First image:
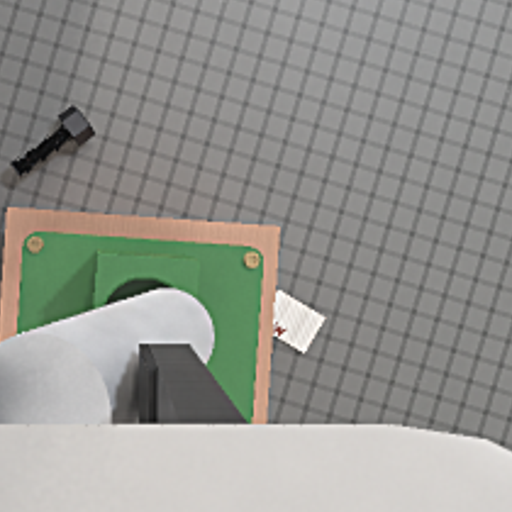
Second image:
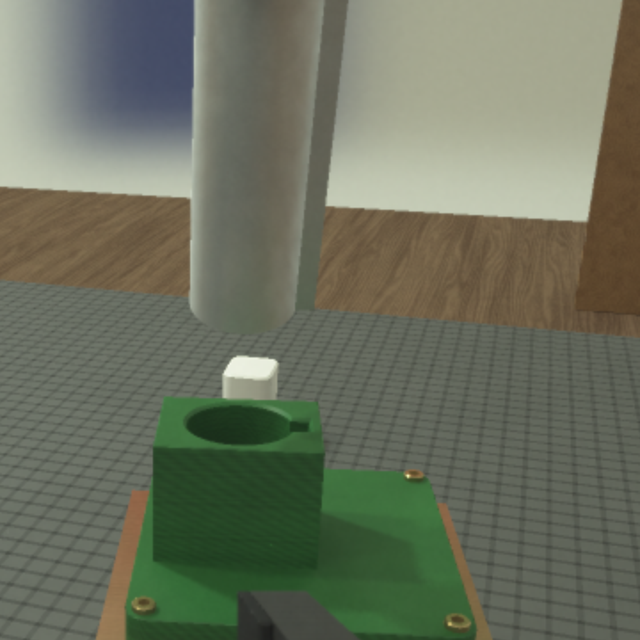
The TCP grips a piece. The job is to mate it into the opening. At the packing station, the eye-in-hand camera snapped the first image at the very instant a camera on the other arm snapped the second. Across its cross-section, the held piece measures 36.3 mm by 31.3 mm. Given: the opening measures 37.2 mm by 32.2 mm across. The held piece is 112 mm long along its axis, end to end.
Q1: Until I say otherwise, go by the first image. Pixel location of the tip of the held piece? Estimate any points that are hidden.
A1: (167, 335)

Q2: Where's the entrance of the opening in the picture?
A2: (144, 321)

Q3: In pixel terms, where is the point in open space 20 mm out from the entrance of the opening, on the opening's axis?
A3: (147, 328)

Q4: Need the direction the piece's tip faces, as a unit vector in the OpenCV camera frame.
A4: [0.32, 0.00, 0.95]

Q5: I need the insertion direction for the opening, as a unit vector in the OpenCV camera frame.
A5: [0.00, 0.00, 1.00]

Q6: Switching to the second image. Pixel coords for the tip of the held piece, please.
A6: (242, 302)

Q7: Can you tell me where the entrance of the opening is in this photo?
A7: (239, 422)

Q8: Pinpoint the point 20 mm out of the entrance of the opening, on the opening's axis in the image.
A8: (241, 360)

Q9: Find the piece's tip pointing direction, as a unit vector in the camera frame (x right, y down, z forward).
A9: [0.03, 0.75, 0.66]

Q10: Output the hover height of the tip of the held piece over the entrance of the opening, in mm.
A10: 36.1 mm

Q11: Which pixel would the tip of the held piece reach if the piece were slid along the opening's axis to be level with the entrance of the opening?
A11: (238, 415)

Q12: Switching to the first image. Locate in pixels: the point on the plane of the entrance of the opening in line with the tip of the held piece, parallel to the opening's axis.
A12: (159, 321)

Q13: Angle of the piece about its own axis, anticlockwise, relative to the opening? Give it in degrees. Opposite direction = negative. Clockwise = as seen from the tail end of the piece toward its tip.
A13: 4

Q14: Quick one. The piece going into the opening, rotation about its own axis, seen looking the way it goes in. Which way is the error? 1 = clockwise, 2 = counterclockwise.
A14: 2

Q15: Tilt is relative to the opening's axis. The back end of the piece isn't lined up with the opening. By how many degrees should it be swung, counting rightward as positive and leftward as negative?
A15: +19°

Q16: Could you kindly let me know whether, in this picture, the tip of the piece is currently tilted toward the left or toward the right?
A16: The tip is tilted toward the right.

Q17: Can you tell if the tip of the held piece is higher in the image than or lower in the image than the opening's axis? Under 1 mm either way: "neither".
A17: neither

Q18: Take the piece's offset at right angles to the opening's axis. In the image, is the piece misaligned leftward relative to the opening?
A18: No

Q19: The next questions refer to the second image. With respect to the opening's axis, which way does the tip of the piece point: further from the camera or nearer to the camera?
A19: further

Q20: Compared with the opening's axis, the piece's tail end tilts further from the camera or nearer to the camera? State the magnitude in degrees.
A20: nearer, 18°
